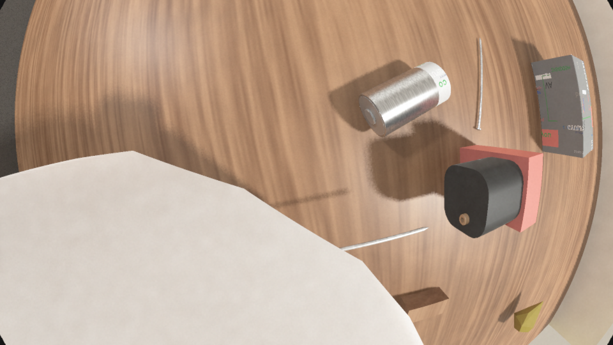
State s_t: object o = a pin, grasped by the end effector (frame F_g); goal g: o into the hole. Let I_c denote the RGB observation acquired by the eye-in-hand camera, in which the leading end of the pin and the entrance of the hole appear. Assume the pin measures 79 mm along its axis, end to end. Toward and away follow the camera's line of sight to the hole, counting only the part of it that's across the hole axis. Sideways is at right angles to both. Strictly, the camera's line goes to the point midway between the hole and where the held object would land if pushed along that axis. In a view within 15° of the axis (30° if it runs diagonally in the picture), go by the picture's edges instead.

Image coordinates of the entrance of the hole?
(462, 220)
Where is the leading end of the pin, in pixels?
(428, 227)
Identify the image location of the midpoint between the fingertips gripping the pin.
(301, 253)
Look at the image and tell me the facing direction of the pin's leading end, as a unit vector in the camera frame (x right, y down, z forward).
[0.98, -0.18, -0.03]
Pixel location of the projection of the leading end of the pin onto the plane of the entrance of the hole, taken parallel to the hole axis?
(460, 216)
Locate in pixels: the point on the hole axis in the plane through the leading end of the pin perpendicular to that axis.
(429, 231)
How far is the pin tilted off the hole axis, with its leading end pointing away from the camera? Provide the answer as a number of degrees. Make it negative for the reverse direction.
-3
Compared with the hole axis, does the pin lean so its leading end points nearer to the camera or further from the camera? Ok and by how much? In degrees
Nearer, 3°
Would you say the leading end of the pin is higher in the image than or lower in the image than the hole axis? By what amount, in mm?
Higher, 2.0 mm
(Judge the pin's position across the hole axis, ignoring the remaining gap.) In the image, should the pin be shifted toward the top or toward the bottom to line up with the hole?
Toward the bottom
